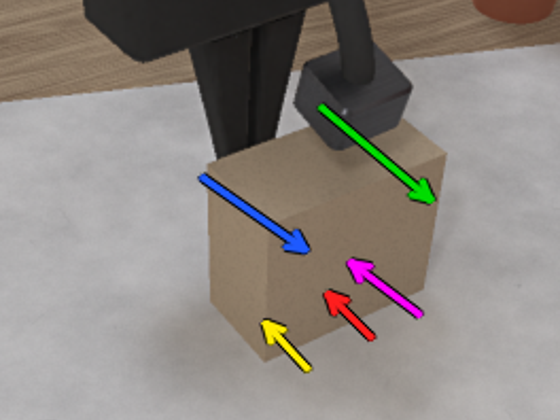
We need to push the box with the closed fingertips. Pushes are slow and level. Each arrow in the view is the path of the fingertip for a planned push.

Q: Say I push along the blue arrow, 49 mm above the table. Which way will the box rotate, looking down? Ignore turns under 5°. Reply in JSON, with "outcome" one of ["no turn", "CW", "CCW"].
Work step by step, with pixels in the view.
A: The push goes from [202, 177] to [305, 249].
In the view, it goes mostly right.
The center of mass is at [322, 231]. Projected to the push's height, it's at [323, 218].
The push's line passes below the center of mass.
Pushing right, below the center of mass, turns it counterclockwise.
Answer: {"outcome": "CCW"}
